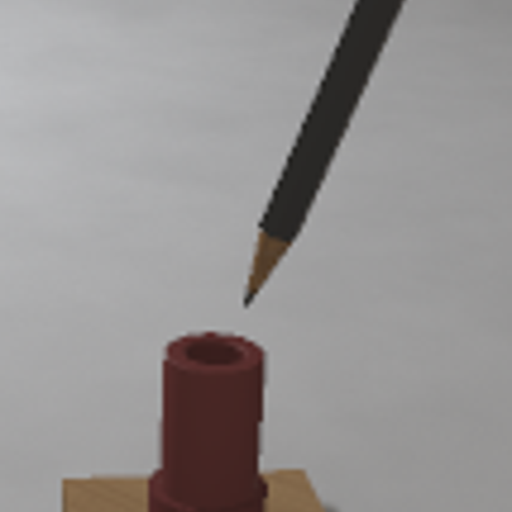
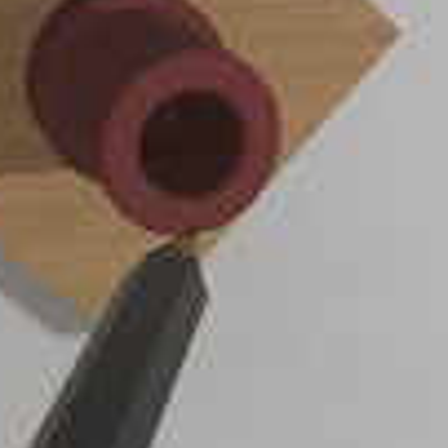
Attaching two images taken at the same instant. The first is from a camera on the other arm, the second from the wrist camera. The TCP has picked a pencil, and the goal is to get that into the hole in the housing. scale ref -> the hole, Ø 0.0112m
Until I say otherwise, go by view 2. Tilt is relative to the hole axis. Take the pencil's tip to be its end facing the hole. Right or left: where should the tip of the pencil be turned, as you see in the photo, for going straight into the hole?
left

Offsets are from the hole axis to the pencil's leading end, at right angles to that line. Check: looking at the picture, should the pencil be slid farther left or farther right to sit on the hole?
Farther right

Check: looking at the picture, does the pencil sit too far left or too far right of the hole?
Too far left

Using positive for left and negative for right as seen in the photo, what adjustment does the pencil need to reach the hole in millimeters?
-0.9 mm

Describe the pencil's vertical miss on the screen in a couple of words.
Too far down

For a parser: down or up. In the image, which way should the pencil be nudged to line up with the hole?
up

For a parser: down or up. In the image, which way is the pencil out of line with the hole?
down
